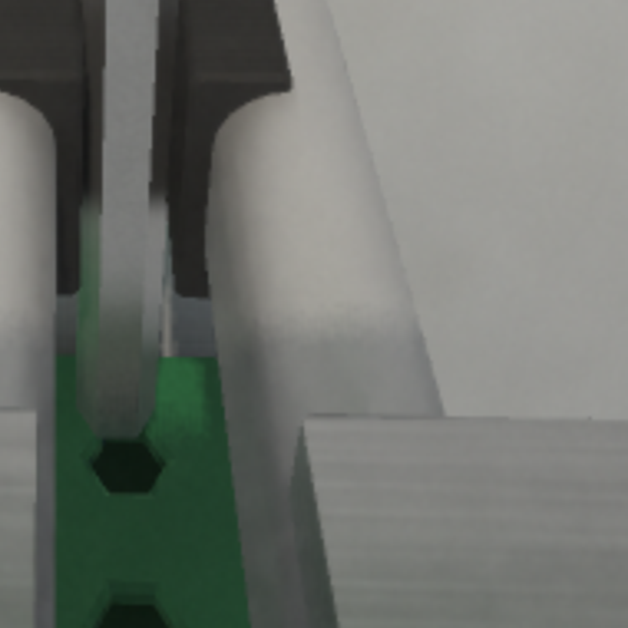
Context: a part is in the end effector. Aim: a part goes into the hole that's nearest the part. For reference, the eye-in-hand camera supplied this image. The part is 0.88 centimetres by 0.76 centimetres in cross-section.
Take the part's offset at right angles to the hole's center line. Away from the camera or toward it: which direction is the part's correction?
Away from the camera.
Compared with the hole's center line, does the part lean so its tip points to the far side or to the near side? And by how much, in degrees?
0°
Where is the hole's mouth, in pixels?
[127, 457]
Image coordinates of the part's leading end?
[115, 410]
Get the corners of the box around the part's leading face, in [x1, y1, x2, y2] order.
[83, 385, 147, 437]
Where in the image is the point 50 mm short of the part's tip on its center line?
[127, 70]
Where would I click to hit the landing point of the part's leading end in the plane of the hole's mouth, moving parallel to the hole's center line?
[112, 468]
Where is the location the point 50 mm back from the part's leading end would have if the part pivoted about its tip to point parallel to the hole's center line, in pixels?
[129, 70]
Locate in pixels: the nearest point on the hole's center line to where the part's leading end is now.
[130, 399]
